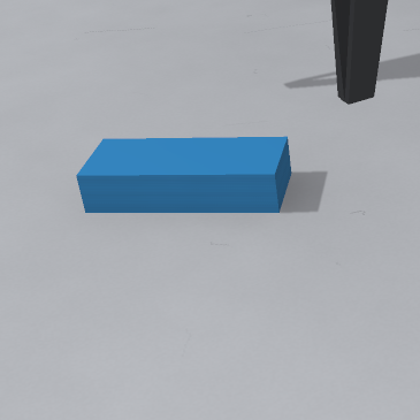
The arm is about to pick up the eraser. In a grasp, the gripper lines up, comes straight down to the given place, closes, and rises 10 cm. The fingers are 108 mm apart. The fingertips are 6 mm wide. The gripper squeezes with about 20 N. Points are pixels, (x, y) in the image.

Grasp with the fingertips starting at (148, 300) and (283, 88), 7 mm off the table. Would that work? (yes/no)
yes
